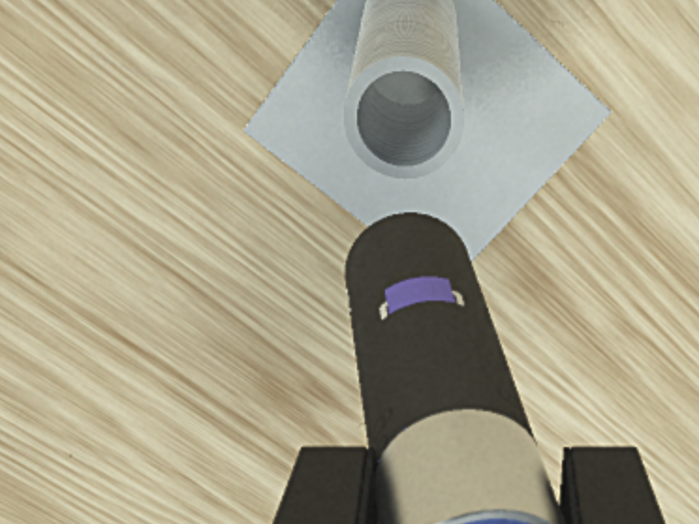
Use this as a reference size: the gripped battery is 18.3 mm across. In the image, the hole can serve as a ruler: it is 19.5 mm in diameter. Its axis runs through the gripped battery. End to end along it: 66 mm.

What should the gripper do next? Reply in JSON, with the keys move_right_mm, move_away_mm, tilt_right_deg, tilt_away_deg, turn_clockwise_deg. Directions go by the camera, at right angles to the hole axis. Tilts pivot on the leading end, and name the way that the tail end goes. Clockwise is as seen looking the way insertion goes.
{"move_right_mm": -1.9, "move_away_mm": 3.5, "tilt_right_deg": -7, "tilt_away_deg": 0, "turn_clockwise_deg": 0}
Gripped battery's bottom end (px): (407, 271)
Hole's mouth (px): (404, 120)
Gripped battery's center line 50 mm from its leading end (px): (460, 486)
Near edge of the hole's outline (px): (406, 71)
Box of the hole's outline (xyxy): [356, 70, 451, 166]
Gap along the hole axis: 74.0 mm
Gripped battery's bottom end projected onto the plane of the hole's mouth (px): (414, 103)
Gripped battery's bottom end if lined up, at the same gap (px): (393, 291)
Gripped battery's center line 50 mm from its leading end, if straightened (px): (399, 489)
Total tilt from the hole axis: 7°
